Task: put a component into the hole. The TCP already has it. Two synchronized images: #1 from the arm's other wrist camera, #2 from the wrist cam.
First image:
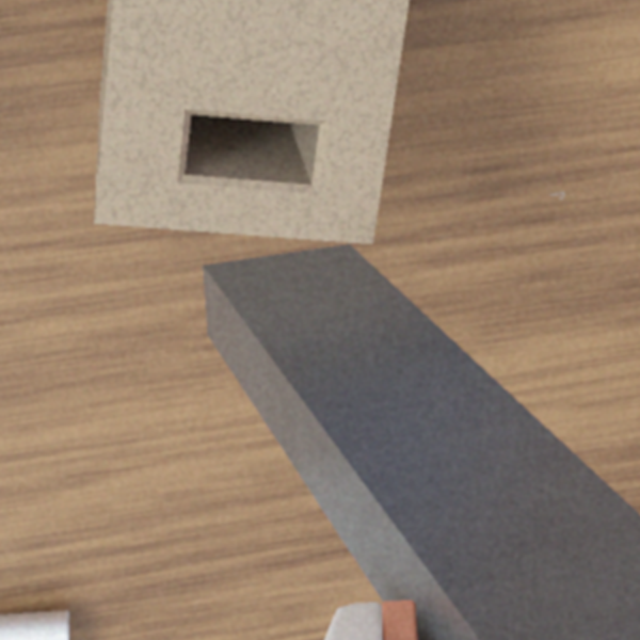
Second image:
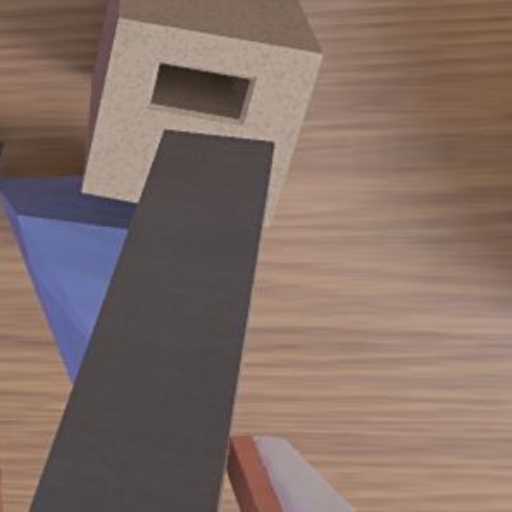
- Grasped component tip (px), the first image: (279, 289)
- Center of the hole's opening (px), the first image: (252, 152)
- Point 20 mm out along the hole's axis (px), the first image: (266, 206)
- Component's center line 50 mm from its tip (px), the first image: (457, 499)
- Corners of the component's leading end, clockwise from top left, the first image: (202, 265), (349, 243), (352, 312), (207, 335)
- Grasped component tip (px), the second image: (216, 158)
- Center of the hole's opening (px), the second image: (200, 93)
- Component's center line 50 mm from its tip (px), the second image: (163, 371)
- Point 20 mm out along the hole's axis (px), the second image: (207, 139)
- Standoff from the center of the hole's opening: 35 mm
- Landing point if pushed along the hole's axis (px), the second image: (202, 73)
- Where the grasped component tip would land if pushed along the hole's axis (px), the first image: (252, 180)
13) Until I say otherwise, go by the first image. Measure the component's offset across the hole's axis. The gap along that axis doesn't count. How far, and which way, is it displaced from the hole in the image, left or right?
1 mm left
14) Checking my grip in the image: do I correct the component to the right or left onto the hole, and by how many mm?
Right, 1 mm
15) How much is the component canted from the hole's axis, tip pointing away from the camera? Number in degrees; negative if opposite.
2
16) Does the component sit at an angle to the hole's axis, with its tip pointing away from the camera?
Yes
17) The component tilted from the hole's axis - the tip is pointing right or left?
Left
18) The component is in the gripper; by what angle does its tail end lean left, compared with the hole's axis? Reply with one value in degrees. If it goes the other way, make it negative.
-11
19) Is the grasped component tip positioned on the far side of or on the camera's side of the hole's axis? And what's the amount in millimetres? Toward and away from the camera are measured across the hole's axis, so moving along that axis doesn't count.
Far side, 4 mm
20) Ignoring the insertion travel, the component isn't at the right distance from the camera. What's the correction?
Bring it closer to the camera.
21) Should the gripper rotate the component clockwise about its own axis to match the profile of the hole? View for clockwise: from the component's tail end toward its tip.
Yes
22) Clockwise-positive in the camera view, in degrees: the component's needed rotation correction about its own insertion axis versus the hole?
9°
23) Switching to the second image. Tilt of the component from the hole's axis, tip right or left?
Right
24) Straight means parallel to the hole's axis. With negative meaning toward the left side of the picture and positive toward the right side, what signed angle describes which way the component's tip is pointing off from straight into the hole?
+11°
